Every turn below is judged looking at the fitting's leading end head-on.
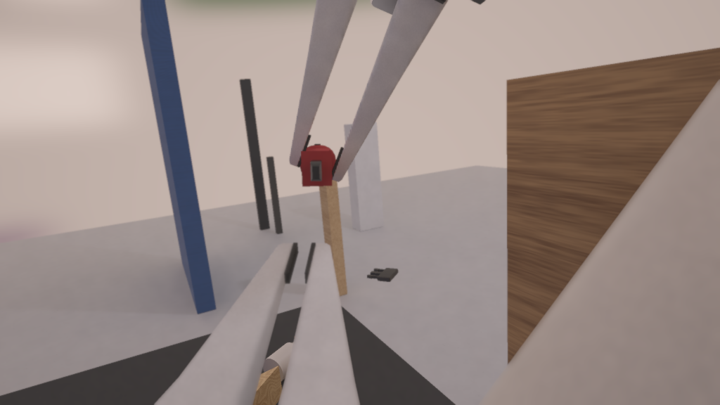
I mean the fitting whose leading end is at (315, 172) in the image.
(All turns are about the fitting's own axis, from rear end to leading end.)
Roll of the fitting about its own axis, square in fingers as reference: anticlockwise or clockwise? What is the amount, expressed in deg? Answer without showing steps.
22° anticlockwise
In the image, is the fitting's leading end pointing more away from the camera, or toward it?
Toward
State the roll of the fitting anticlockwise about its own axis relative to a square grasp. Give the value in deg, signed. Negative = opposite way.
+22
